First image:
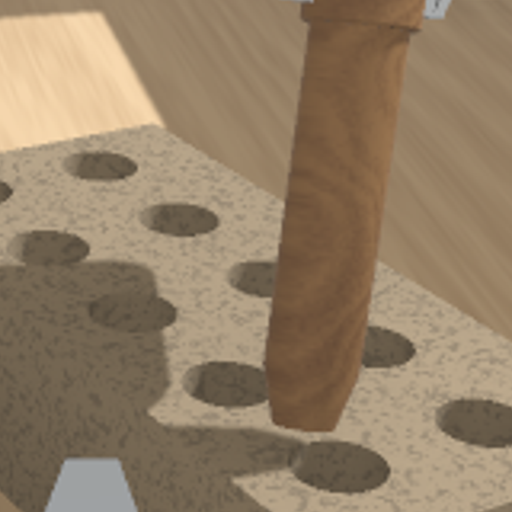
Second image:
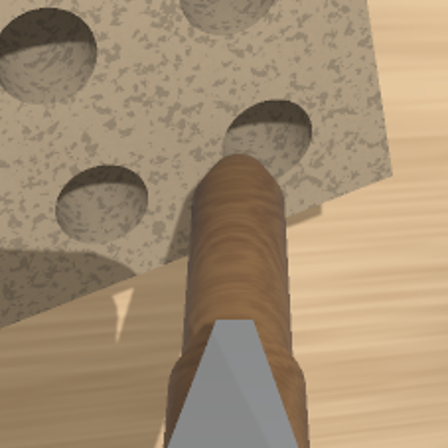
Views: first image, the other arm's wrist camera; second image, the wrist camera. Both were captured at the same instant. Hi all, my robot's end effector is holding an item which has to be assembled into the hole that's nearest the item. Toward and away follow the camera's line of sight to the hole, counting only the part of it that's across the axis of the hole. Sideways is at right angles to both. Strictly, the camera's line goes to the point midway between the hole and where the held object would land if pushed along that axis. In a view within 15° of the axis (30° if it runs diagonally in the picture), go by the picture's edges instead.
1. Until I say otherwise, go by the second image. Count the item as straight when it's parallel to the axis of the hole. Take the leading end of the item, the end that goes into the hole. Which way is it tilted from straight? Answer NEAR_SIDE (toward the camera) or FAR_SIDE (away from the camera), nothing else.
FAR_SIDE
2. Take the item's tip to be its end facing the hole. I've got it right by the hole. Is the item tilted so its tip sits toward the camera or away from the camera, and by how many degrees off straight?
Tip away from the camera, 17°
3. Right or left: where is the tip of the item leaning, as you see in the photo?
right
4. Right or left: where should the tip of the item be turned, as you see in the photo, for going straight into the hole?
left
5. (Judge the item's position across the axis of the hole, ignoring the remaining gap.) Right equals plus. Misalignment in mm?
-6.8 mm
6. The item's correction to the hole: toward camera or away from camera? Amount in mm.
Toward camera, 0.7 mm.
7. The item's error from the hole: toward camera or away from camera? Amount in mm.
Away from camera, 0.7 mm.
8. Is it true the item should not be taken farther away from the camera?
Yes
